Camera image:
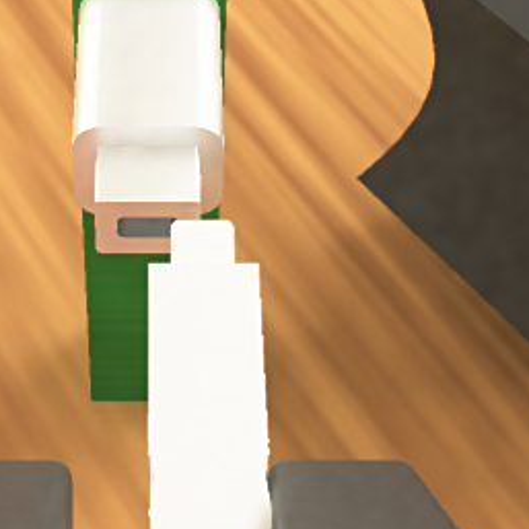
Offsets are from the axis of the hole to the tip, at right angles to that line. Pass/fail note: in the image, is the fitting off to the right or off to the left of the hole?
Off to the right
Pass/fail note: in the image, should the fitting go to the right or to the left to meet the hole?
To the left
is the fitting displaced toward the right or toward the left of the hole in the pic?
toward the right
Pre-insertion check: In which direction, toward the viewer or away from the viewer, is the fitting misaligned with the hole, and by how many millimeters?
Toward the viewer, 8.9 mm
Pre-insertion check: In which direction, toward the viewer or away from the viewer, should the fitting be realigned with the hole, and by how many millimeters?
Away from the viewer, 8.9 mm
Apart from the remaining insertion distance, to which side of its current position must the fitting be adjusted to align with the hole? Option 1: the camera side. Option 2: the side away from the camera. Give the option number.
2
